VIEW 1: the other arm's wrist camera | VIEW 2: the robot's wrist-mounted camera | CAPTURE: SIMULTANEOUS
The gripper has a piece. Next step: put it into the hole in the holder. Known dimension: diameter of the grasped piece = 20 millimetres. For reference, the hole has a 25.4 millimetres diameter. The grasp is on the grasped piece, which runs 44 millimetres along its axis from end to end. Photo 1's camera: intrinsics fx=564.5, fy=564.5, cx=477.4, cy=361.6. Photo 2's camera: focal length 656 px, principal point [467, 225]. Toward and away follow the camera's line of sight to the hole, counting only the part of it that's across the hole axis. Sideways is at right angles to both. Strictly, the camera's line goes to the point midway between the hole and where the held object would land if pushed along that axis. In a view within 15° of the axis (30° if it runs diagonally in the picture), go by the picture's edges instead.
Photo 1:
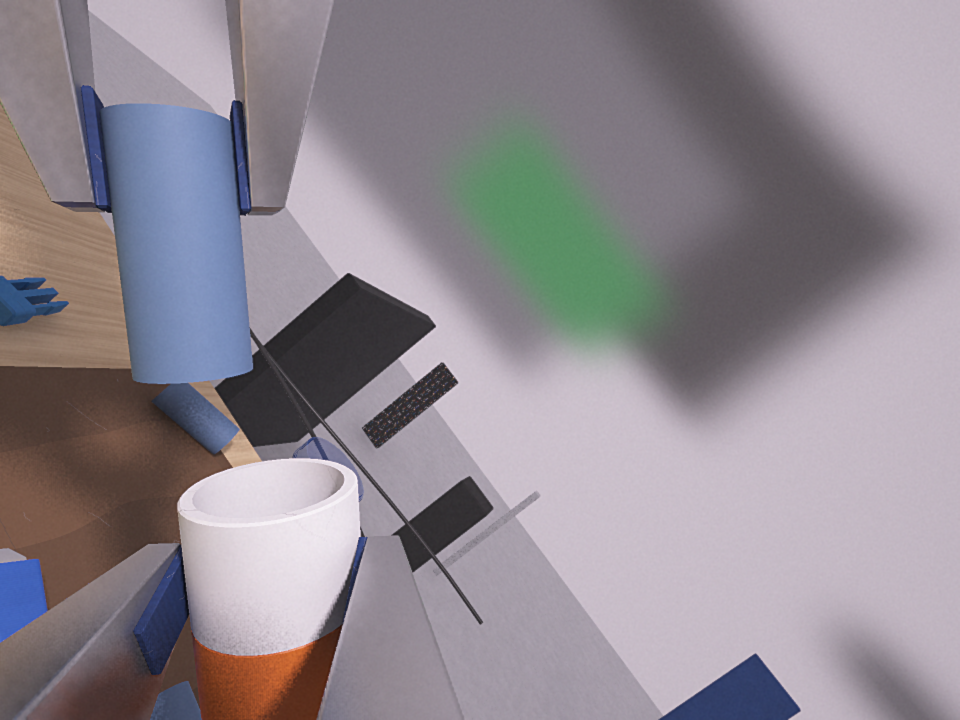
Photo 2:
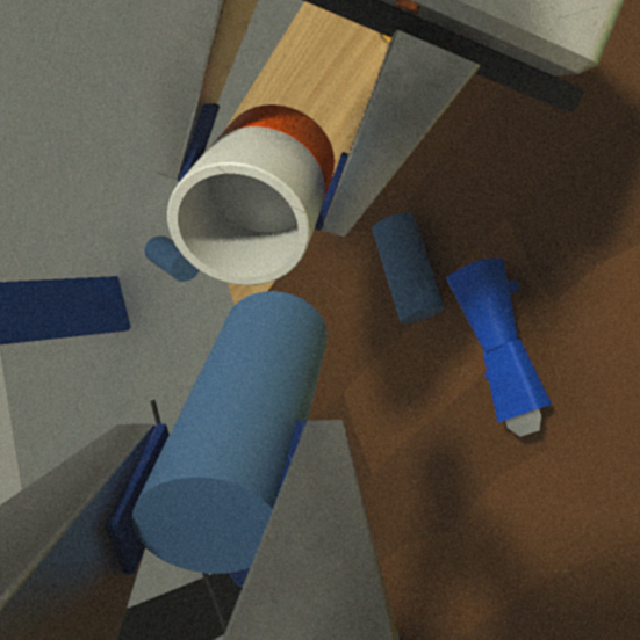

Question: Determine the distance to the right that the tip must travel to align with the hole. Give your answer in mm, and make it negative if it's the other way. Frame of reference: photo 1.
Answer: 11
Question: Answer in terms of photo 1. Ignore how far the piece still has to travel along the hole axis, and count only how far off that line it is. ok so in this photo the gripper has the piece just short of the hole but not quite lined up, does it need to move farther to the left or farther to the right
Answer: farther to the right
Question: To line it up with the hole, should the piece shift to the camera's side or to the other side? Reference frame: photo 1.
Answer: the camera's side
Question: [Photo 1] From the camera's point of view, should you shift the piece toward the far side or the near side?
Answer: The near side
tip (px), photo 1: [195, 372]
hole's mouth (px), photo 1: [271, 486]
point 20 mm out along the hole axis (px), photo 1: [262, 376]
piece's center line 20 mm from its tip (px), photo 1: [183, 262]
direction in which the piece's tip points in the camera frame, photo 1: [0.01, 0.98, 0.17]
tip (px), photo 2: [276, 333]
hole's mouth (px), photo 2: [238, 227]
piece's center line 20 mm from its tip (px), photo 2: [251, 404]
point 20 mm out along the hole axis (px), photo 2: [209, 277]
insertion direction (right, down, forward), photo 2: [-0.04, -0.46, 0.88]
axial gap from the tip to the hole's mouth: 19 mm
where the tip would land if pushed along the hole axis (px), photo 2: [295, 280]
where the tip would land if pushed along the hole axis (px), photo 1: [205, 471]
